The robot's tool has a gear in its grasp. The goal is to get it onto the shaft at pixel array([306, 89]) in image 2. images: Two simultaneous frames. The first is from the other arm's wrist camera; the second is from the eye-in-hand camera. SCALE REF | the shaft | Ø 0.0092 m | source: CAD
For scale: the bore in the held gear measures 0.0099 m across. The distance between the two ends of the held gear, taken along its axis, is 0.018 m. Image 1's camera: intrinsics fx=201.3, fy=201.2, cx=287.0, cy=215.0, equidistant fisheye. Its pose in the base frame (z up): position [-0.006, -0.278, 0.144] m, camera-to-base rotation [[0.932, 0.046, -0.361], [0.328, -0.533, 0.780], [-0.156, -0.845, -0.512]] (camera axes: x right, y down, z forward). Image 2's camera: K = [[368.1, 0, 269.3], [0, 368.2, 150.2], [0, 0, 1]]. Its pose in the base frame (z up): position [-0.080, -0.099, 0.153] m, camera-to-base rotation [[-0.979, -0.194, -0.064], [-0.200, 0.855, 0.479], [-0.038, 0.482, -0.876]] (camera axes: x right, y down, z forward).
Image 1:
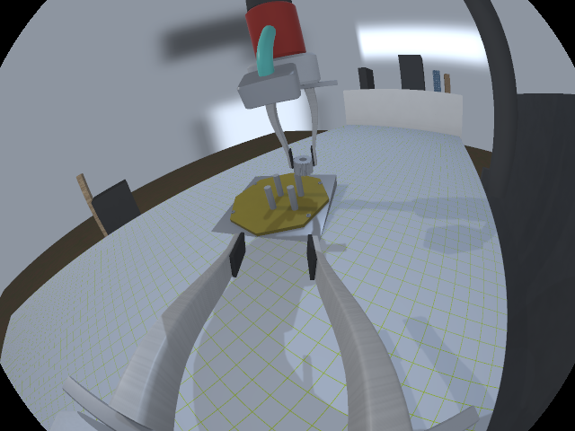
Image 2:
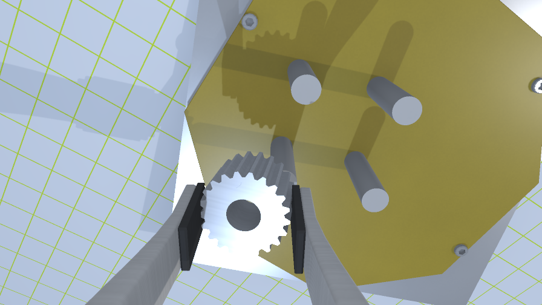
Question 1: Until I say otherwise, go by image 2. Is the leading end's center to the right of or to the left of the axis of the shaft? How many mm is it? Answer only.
17.4 mm left

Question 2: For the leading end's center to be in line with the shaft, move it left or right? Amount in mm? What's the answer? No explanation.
17.4 mm right
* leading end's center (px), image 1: [303, 171]

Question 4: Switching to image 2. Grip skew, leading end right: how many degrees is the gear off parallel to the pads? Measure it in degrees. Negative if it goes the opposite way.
+7
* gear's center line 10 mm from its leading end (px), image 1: [303, 164]
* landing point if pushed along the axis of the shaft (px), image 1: [304, 173]
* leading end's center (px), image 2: [254, 189]
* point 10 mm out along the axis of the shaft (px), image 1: [288, 180]

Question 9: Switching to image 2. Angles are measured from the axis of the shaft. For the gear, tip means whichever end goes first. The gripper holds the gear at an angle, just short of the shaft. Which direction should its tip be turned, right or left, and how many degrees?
Left, 7 degrees

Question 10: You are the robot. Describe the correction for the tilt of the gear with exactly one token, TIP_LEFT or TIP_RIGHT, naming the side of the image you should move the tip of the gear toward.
TIP_LEFT
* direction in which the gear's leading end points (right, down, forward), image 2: [0.13, -0.30, 0.94]
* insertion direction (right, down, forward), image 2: [0.01, -0.37, 0.93]
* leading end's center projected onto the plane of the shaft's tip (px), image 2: [255, 184]

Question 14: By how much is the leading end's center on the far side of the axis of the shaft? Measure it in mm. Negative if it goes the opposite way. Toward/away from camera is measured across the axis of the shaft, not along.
+31.4
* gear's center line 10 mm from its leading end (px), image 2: [248, 202]

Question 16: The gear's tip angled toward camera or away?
away

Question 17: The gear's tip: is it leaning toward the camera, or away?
away
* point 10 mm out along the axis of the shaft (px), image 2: [309, 97]
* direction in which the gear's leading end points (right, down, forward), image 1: [0.09, 0.73, 0.68]
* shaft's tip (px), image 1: [290, 186]
